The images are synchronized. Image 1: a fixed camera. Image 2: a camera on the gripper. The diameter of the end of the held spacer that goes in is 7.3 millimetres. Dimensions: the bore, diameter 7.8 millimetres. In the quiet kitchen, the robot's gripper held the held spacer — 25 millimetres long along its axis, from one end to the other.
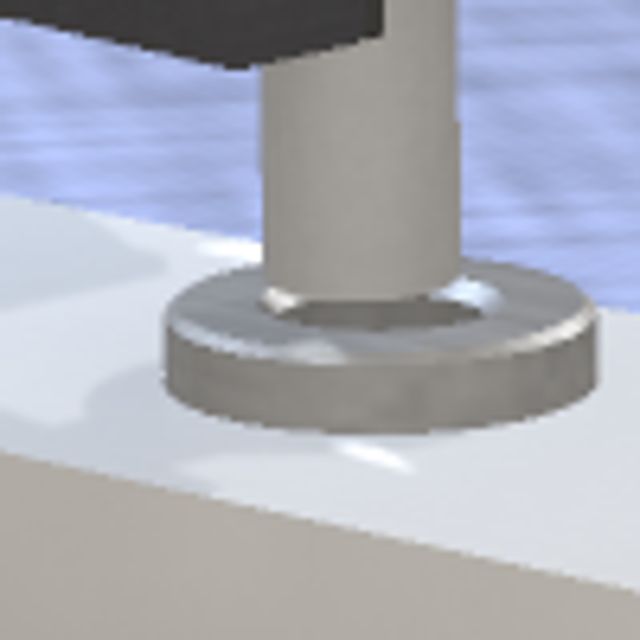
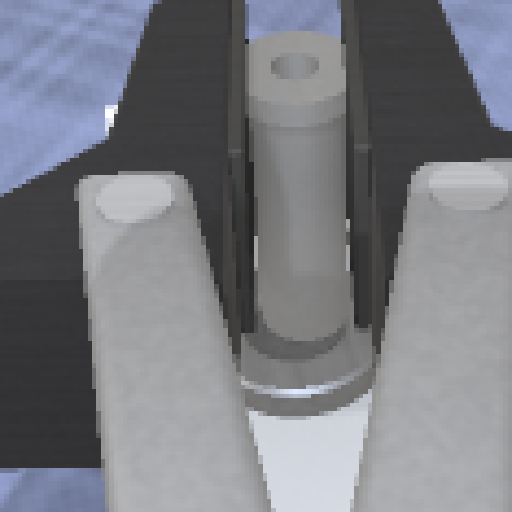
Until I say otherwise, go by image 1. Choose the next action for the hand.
Swing the held spacer's rear end 2.6 deg away from the camera, pivoting on its bottom. Shift the held spacer 1 mm right and 1 mm away from the camera. Then guide it straight in.
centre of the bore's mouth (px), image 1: (380, 301)
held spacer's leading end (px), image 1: (362, 273)
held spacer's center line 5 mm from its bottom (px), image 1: (359, 142)
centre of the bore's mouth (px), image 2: (295, 321)
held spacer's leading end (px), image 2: (304, 310)
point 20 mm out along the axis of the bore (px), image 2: (277, 137)
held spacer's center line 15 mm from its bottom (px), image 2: (299, 171)
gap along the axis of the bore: 1 mm
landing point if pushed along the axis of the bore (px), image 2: (305, 320)
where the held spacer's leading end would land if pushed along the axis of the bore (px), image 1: (362, 305)
